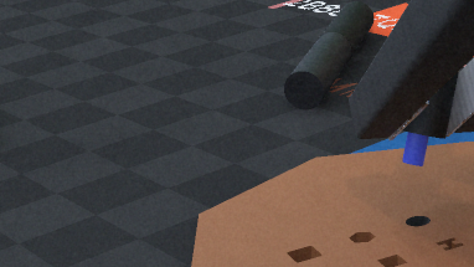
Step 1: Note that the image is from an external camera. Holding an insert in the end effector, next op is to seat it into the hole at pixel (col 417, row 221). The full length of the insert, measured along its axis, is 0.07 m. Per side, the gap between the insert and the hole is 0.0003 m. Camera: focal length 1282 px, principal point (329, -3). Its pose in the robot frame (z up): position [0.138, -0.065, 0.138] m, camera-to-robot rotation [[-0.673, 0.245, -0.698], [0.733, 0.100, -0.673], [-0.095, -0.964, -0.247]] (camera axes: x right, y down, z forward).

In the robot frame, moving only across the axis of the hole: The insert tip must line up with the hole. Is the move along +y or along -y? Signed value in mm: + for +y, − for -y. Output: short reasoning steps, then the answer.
Move right ≈ 0.1 mm, along [-0.65, 0.76, 0.00]
Move farther from the camera ≈ -7.7 mm, along [-0.76, -0.65, 0.00]
y: 0.1 × 0.76 + -7.7 × -0.65 = 5.1 mm
Answer: 5.1
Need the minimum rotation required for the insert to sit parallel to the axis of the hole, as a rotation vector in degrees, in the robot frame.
[1, 24, 0]
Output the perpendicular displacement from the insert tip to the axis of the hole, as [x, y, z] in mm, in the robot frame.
[5.8, 5.1, 0.0]
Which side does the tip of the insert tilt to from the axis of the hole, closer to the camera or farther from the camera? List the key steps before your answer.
If it were straight, the insert would be seen about 68° from end-on
It's seen about 86° from end-on
Its upper end leans 86 - 68 = 18° farther from the camera, so its tip points closer to the camera
Answer: closer
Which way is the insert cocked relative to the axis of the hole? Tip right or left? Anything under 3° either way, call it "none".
left
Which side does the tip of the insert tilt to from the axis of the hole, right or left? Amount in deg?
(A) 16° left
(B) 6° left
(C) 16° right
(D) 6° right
A
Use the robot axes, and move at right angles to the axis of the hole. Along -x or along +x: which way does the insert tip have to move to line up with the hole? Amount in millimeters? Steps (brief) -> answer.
Move right ≈ 0.1 mm, along [-0.65, 0.76, 0.00]
Move farther from the camera ≈ -7.7 mm, along [-0.76, -0.65, 0.00]
x: 0.1 × -0.65 + -7.7 × -0.76 = 5.8 mm
Answer: +x, 5.8 mm
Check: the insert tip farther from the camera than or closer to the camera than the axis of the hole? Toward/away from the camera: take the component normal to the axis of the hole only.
farther
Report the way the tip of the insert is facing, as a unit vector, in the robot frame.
[0.40, -0.02, -0.91]
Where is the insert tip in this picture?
(412, 164)
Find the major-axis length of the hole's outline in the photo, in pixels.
25 px
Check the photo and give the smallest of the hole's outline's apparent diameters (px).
10 px
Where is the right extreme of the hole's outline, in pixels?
(430, 220)
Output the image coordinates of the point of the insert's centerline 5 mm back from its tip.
(417, 137)
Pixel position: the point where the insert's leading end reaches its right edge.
(423, 166)
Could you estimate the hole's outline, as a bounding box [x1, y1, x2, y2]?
[405, 215, 430, 226]
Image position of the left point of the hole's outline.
(405, 222)
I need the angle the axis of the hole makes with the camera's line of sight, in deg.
66°
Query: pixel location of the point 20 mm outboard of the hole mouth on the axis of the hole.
(409, 115)
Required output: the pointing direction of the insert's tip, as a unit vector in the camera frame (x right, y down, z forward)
[-0.20, 0.98, -0.04]
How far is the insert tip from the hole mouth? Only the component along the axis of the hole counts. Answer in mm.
7.8 mm
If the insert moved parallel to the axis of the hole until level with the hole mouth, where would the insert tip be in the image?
(415, 203)
